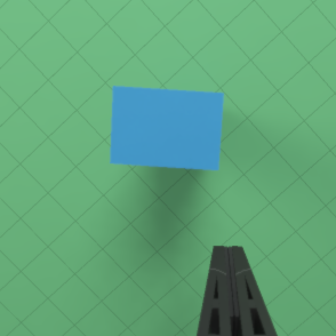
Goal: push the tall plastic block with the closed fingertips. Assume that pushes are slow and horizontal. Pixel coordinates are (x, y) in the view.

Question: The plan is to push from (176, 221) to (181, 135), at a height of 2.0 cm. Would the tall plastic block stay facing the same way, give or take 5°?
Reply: Yes.
